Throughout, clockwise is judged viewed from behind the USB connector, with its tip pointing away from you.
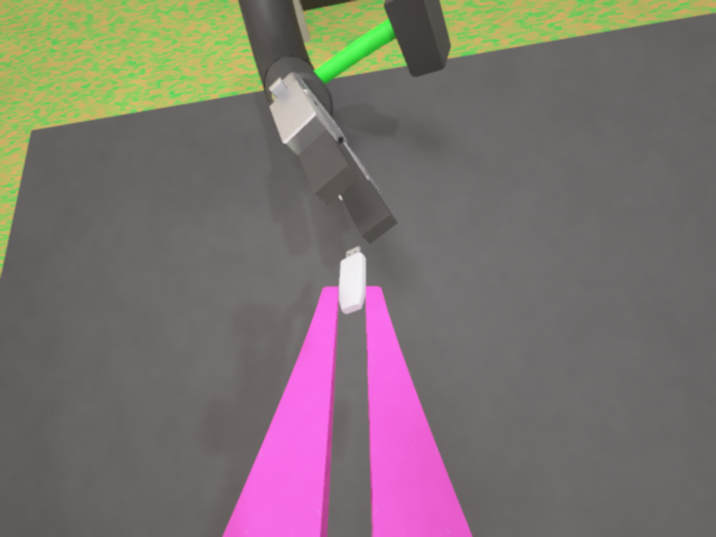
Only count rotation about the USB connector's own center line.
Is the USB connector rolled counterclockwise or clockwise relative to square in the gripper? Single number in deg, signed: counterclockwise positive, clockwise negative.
31
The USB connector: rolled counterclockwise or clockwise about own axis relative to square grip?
Counterclockwise
